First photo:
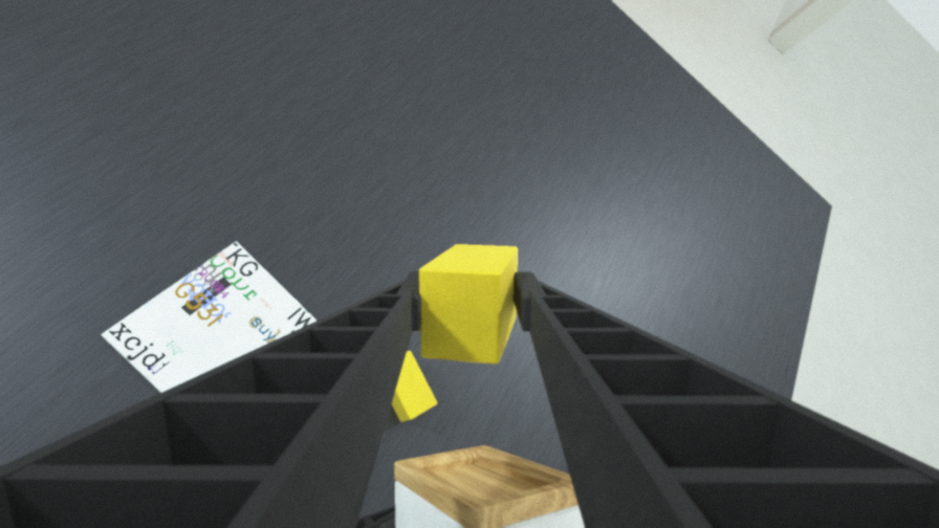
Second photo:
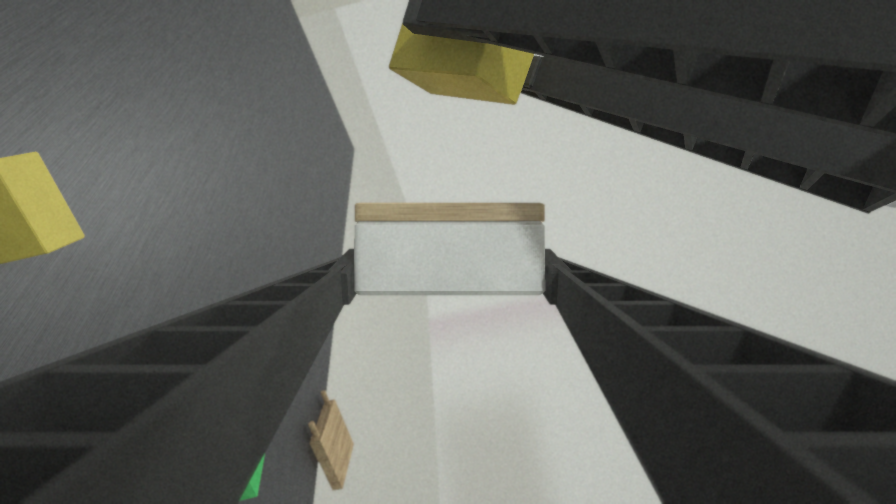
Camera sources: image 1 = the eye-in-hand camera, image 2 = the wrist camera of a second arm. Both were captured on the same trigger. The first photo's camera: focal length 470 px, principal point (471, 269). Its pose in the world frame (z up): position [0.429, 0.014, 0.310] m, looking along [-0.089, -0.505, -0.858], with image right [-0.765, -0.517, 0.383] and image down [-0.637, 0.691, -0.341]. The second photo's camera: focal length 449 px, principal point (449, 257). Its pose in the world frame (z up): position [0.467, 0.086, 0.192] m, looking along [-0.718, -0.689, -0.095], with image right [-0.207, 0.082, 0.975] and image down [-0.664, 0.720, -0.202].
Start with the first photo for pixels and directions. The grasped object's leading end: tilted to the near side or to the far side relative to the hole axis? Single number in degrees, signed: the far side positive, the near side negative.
20
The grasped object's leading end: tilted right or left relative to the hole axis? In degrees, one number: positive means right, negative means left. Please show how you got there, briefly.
Leading end at (473, 335)
20 mm back along its center line: (474, 267)
If it were straight, that would be at (470, 266)
The difference has a component of 3.5 px right
At about 3.54 px/mm, that's 3.5 / 3.54 = 1.0 mm
Its rear end leans asin(1.0 / 20) = 3° that way, so its leading end points left
Final answer: -3
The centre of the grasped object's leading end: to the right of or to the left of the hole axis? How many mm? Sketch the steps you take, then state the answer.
Leading end at (473, 335), hole at (480, 470)
Gap along the axis ≈ 36.5 mm
Pushed straight in, it lands at (480, 470)
Its miss has a component of 0.7 px left
Scale that way ≈ 3.66 px/mm
Offset = 0.7 / 3.66 = 0.2 mm
Final answer: 0.2 mm left
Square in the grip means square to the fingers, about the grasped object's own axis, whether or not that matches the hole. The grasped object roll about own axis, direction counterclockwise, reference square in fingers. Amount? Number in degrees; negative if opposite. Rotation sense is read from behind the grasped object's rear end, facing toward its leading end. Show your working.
Across its leading end, its midline runs from (441, 333) to (507, 338)
Square in the fingers, that would run from (440, 335) to (507, 335)
So it's rolled about 12° clockwise
Final answer: -12
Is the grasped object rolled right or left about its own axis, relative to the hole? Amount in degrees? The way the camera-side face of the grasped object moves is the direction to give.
42° left
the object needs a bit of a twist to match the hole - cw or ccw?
ccw
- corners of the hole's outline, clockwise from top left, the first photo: (417, 462), (478, 450), (556, 479), (483, 497)
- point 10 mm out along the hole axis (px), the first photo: (479, 432)
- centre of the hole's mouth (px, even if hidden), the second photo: (449, 210)
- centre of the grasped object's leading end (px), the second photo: (449, 86)
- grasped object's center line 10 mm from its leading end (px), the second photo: (460, 52)
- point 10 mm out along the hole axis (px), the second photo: (449, 176)
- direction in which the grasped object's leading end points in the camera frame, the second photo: [-0.33, 0.94, 0.12]
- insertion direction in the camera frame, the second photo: [0.00, 1.00, -0.01]
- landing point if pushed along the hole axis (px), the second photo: (449, 209)
